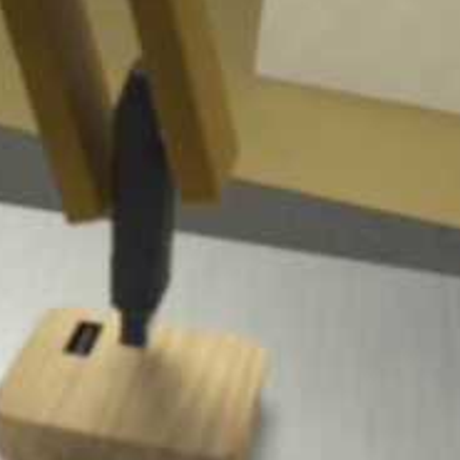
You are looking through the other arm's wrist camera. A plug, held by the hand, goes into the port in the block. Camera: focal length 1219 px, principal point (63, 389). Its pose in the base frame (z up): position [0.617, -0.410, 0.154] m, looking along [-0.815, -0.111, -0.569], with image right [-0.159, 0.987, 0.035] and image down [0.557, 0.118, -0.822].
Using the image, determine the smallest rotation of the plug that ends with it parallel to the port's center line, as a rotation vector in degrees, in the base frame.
[-2, 1, 0]
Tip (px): (138, 331)
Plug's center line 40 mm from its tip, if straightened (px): (155, 126)
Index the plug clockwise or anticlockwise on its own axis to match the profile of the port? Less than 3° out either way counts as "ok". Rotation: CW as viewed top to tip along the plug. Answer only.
ok
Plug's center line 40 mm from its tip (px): (147, 123)
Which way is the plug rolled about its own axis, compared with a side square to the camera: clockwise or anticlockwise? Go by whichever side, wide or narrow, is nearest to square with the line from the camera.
Clockwise
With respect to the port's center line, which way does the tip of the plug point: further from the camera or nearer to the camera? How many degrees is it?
Nearer, 1.3°
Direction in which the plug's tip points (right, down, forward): [0.00, 0.84, 0.55]
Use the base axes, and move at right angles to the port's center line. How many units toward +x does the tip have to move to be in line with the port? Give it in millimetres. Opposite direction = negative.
-3.2
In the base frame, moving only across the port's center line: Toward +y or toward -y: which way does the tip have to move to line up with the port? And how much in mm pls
-y, 10.5 mm
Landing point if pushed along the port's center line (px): (136, 353)
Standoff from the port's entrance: 4.8 mm
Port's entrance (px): (83, 338)
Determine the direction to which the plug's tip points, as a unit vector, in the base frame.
[0.02, 0.04, -1.00]
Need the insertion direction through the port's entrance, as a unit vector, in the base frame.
[0.00, 0.00, -1.00]
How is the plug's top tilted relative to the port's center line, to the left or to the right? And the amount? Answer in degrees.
Left, 1.9°
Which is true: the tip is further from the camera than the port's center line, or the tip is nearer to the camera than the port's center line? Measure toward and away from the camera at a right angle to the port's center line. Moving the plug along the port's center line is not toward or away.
Nearer
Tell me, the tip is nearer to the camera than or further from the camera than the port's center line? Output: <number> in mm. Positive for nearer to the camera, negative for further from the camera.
4.2
